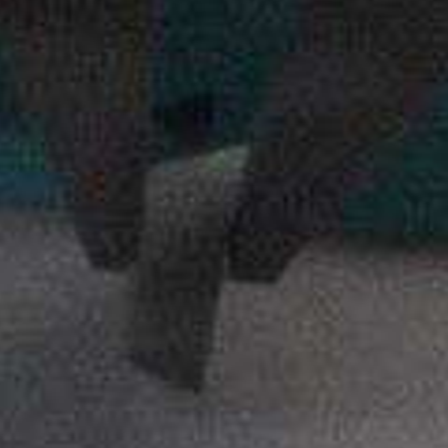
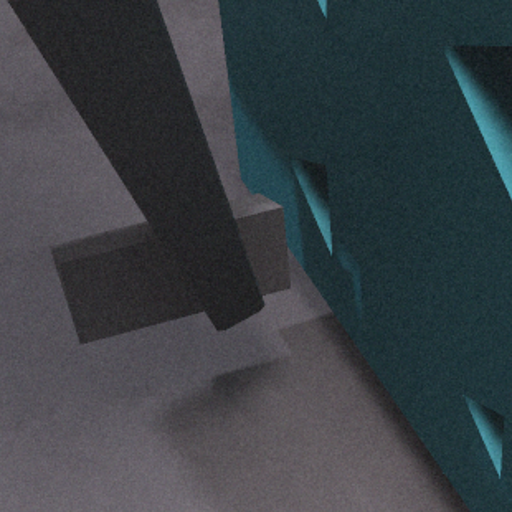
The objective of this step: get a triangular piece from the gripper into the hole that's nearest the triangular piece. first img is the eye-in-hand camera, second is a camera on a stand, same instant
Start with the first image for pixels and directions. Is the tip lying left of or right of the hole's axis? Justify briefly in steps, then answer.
Tip at [210, 175], hole at [176, 126]
Gap along the axis ≈ 7.9 mm
Pushed straight in, it lands at [213, 127]
Its miss has a component of 36.7 px right
Scale that way ≈ 7.37 px/mm
Offset = 36.7 / 7.37 = 5.0 mm
Answer: right
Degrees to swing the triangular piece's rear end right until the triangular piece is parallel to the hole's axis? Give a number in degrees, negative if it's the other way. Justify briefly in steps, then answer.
Tip at [210, 175]
20 mm back along its center line: [185, 303]
If it were straight, that would be at [201, 305]
The difference has a component of 15.6 px left
At about 7.82 px/mm, that's 15.6 / 7.82 = 2.0 mm
Its rear end leans asin(2.0 / 20) = 6° that way, so its tip points right
Answer: 6
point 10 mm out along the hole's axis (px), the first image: [171, 187]
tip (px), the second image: [277, 229]
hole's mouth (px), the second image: [315, 193]
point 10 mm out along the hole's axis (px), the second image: [248, 215]
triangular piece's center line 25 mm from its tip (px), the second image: [95, 276]
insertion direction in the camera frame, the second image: [0.88, -0.36, 0.29]
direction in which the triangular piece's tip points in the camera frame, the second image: [0.93, -0.29, 0.24]
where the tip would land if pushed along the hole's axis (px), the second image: [330, 212]
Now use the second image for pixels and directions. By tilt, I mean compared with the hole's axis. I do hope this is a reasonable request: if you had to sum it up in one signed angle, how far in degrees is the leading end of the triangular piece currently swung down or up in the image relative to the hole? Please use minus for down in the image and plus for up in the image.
-4°
